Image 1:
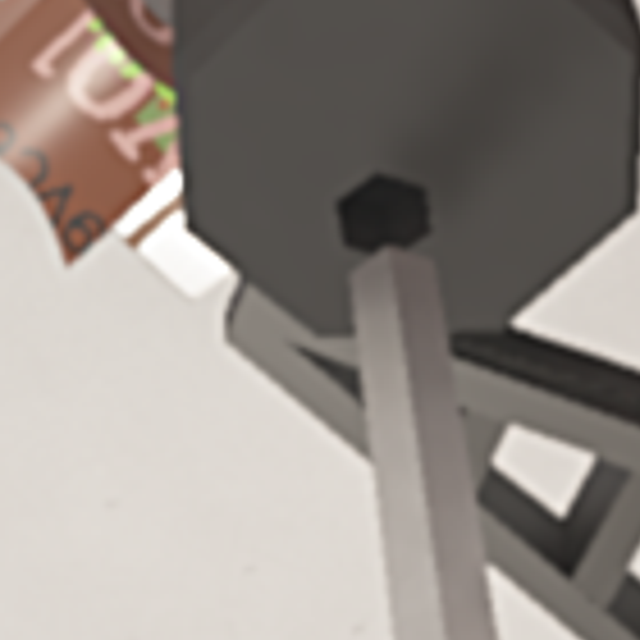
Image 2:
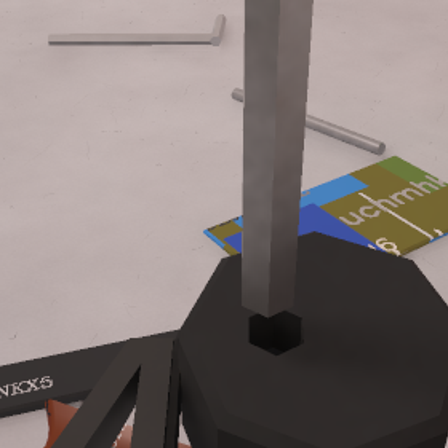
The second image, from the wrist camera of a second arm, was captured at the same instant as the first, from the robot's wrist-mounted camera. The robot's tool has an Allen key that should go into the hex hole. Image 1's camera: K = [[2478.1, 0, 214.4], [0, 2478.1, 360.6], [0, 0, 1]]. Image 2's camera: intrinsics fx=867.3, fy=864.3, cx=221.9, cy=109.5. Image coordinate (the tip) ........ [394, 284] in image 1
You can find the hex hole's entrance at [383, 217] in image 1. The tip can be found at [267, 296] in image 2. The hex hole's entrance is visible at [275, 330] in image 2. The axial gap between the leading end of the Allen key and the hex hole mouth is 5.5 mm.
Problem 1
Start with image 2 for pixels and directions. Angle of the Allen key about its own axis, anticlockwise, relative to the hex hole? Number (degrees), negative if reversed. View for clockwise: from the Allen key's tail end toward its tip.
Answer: 0
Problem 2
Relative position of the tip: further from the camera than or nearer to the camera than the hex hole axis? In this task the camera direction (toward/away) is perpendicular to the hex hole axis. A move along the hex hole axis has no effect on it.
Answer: nearer
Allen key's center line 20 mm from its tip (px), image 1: [425, 498]
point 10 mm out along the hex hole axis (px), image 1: [397, 309]
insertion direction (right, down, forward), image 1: [-0.02, -0.55, 0.84]
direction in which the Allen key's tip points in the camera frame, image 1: [-0.02, -0.55, 0.84]
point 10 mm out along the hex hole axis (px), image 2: [279, 257]
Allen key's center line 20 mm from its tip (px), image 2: [273, 125]
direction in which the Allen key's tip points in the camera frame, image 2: [0.01, 0.80, 0.60]
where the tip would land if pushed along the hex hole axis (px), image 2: [265, 335]
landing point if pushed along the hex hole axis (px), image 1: [387, 234]
